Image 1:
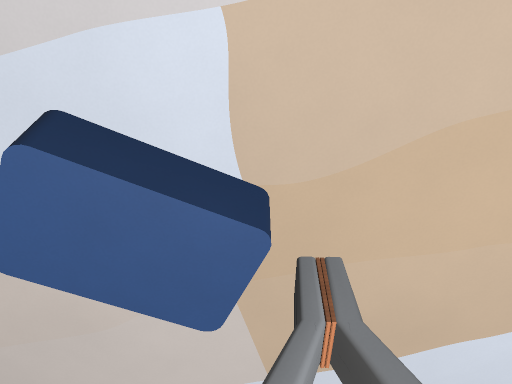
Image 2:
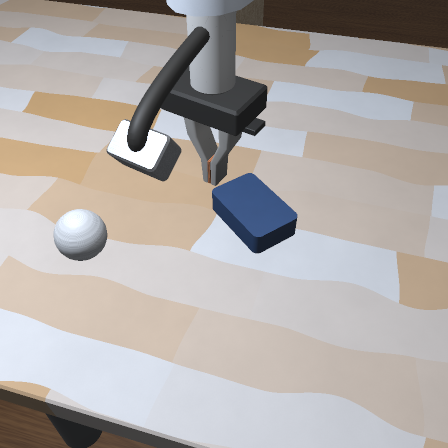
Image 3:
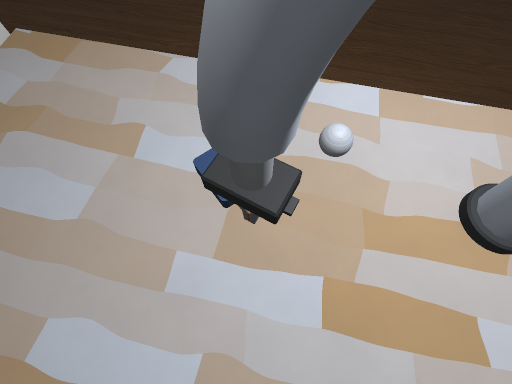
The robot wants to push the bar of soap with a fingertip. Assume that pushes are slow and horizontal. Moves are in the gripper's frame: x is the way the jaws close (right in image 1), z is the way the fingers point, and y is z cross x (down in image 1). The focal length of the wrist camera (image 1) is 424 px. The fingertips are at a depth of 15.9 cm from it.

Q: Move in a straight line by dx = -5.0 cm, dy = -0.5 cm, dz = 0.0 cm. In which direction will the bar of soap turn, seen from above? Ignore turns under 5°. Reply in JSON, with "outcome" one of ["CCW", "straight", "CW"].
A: {"outcome": "CW"}

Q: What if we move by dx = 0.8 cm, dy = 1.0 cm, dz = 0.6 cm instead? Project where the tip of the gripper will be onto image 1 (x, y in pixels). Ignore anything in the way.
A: (333, 286)
